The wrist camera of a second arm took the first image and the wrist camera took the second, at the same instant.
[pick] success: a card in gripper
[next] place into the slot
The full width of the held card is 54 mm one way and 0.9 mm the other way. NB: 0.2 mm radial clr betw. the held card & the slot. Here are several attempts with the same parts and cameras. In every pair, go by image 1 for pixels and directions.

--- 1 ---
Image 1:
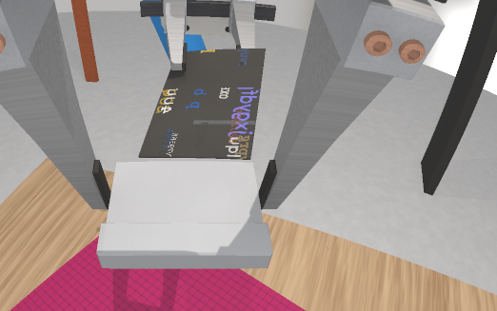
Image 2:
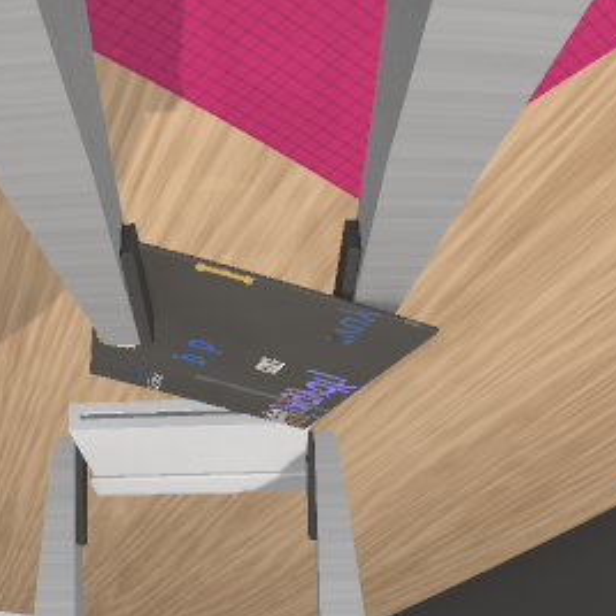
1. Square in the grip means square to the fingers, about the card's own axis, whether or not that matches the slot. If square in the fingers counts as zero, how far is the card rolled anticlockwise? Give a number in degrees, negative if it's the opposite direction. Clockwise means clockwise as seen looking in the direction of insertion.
-14.0
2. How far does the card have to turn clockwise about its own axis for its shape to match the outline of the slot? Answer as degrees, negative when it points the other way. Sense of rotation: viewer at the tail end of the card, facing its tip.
-13.0
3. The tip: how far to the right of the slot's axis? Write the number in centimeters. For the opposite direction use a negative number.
0.33
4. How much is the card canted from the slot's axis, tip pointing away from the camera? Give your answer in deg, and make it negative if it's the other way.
11.7
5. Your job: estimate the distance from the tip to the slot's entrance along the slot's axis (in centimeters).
0.68 cm

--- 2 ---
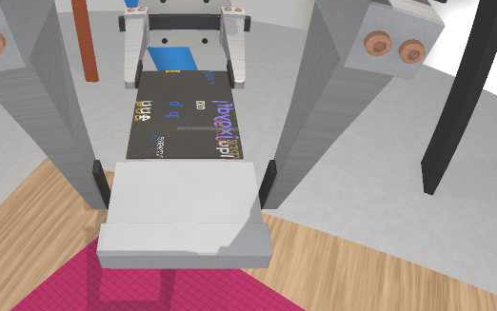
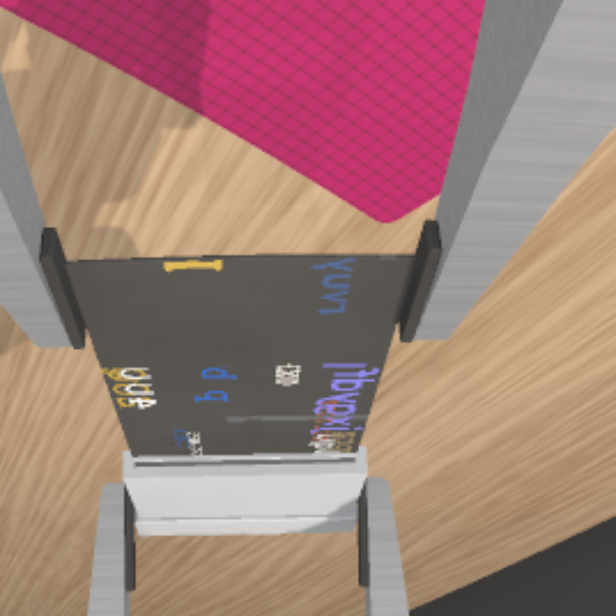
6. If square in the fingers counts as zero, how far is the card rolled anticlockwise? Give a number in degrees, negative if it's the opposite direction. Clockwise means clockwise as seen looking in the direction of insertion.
0.0
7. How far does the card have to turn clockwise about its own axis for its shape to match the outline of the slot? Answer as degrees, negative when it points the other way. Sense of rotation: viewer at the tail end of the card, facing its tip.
0.0
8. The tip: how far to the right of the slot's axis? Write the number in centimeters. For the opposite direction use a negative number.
0.00
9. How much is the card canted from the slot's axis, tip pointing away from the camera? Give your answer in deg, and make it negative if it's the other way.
0.0
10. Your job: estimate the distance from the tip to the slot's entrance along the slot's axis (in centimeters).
0.61 cm

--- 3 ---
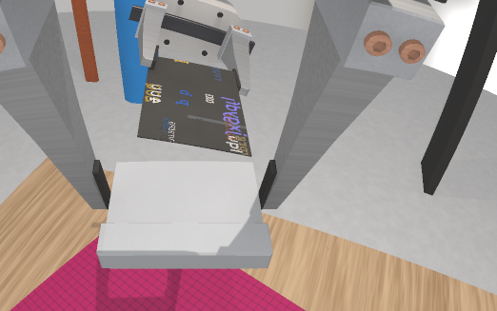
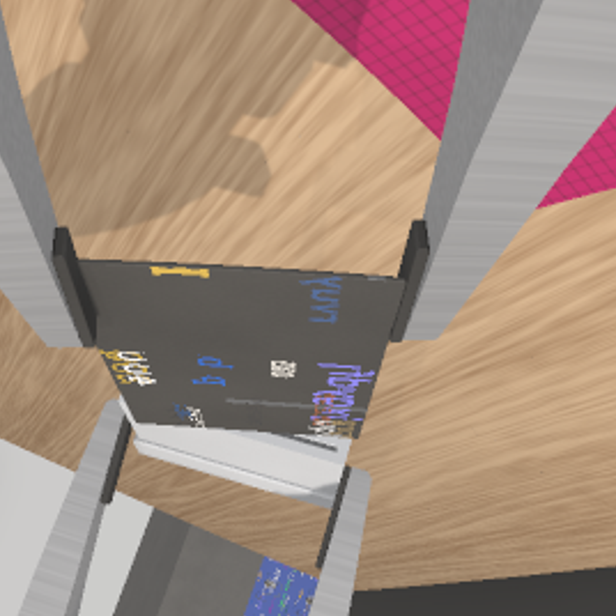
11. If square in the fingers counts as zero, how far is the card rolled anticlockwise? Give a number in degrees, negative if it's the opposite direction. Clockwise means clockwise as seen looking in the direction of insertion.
-5.8
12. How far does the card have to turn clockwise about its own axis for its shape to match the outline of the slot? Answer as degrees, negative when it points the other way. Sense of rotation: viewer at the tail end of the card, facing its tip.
12.4
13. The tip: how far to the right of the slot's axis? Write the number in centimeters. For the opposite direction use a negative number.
0.52
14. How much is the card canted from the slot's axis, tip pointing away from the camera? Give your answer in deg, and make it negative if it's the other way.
-0.4
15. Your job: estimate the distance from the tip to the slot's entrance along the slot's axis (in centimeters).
1.00 cm
